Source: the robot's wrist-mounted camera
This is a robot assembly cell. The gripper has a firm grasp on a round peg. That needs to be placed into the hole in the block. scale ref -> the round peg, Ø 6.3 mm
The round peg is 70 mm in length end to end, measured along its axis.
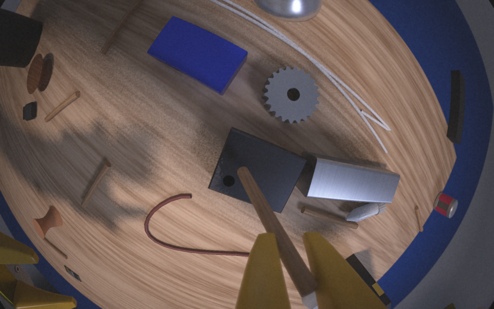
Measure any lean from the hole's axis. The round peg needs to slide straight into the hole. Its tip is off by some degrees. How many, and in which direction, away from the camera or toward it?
16 degrees, toward the camera.
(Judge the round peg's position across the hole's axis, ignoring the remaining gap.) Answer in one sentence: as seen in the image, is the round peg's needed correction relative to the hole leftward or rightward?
Its needed correction is leftward.
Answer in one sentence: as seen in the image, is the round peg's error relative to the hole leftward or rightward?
Its error is rightward.
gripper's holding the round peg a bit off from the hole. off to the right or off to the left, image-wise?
to the right
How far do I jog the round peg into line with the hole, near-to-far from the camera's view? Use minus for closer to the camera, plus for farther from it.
+8.9 mm
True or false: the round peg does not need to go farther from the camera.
False
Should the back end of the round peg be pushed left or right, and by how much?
Left, 15°
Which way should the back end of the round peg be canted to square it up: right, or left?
It should be canted left.
